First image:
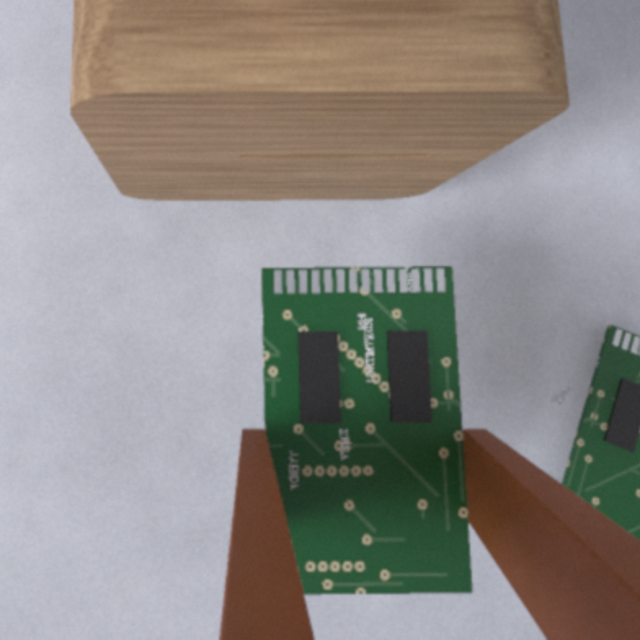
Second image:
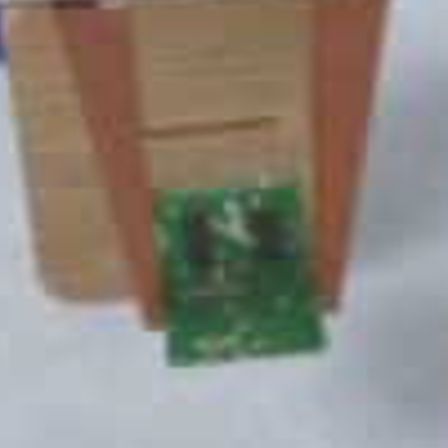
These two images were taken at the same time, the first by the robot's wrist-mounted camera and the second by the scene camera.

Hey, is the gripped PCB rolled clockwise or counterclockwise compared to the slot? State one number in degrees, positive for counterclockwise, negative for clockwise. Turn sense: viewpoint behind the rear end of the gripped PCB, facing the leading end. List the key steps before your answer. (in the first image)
Across its leading end, its midline runs from (261, 267) to (450, 266)
Matched to the slot, that would run from (261, 267) to (450, 266)
So it's rolled about 0°
Answer: 0

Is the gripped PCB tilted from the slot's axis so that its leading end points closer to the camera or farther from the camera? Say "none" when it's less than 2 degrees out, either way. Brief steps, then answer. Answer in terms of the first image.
If it were straight, the gripped PCB would be seen about 86° from end-on
It's seen about 89° from end-on
Its rear end leans 89 - 86 = 3° farther from the camera, so its leading end points closer to the camera
Answer: Closer
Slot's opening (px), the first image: (334, 156)
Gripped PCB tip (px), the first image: (356, 267)
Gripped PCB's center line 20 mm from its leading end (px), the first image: (361, 396)
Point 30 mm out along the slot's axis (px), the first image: (342, 340)
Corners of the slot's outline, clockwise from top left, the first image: (242, 155), (429, 154), (425, 157), (241, 158)
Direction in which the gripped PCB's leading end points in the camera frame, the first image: [-0.01, -0.98, 0.17]
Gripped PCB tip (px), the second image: (224, 182)
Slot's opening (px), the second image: (204, 130)
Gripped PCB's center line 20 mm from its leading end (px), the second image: (233, 251)
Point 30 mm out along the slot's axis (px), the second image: (216, 225)
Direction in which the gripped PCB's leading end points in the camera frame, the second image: [-0.10, -0.65, 0.75]
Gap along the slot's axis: 18.5 mm
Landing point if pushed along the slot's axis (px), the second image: (216, 125)
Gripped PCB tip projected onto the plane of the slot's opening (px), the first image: (351, 154)
